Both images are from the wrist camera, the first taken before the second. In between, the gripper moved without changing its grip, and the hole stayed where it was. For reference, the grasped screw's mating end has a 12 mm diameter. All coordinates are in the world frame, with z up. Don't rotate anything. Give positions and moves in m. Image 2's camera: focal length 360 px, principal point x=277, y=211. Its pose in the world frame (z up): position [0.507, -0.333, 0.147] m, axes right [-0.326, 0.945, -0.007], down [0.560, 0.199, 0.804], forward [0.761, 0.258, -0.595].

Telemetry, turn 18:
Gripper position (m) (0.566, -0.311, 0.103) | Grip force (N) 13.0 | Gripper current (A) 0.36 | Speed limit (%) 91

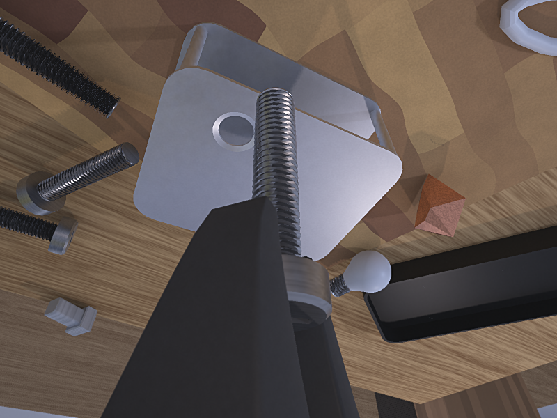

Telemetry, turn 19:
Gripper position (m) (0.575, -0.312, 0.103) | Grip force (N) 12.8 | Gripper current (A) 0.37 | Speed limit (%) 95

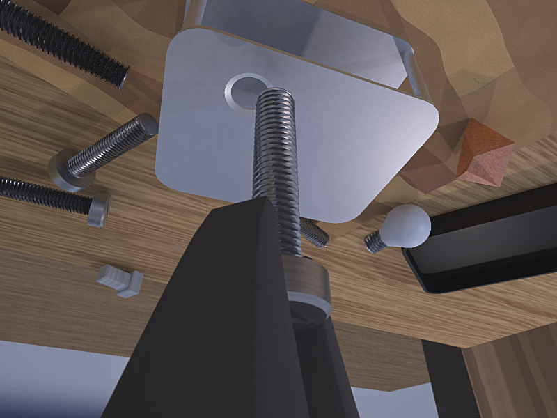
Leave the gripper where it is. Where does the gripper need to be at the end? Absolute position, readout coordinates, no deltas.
(0.575, -0.312, 0.103)

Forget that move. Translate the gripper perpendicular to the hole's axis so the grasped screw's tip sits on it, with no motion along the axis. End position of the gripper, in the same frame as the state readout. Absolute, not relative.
(0.584, -0.318, 0.103)

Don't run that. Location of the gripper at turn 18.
(0.566, -0.311, 0.103)
